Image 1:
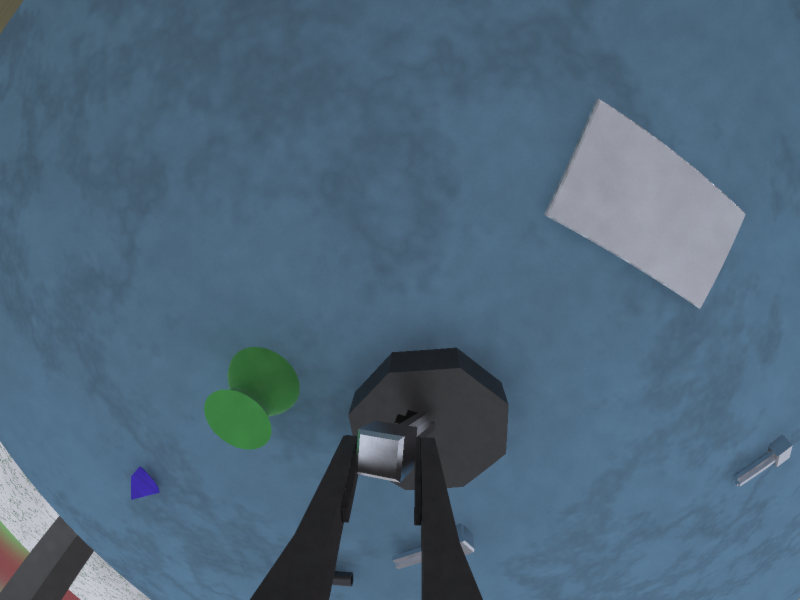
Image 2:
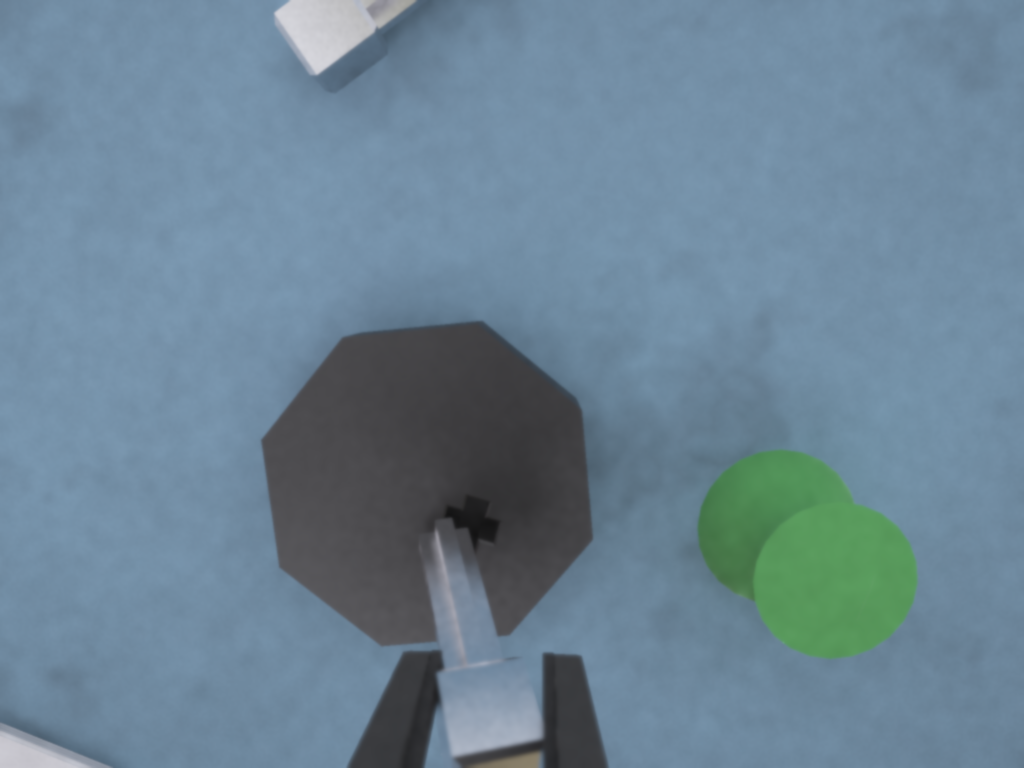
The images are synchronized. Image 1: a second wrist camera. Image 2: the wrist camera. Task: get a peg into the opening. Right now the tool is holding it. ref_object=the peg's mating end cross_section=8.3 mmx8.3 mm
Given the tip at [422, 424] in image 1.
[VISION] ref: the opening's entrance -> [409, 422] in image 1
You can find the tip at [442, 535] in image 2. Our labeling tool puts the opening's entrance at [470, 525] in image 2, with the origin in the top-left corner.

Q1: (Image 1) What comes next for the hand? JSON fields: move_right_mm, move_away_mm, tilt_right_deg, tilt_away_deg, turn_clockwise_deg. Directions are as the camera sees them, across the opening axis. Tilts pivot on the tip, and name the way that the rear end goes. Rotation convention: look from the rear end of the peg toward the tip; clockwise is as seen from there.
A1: {"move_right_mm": -4.5, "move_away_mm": 1.2, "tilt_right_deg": 15, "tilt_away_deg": 26, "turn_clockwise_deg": 17}
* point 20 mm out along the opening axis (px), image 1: [407, 462]
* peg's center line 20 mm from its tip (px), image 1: [405, 436]
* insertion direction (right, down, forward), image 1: [0.06, -0.34, 0.94]
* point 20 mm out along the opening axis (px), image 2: [460, 569]
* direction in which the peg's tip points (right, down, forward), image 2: [-0.24, -0.54, 0.81]
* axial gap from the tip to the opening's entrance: 2.1 mm
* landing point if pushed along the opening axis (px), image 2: [444, 531]
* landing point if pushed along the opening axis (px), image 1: [422, 420]
